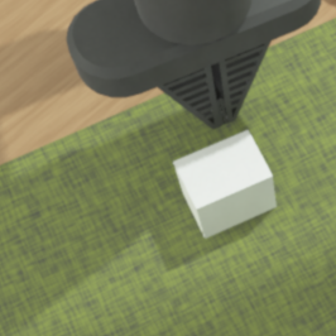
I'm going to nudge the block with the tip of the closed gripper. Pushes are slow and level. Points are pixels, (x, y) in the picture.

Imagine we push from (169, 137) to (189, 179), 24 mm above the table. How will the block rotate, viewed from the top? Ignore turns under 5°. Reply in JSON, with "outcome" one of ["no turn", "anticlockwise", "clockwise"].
{"outcome": "anticlockwise"}
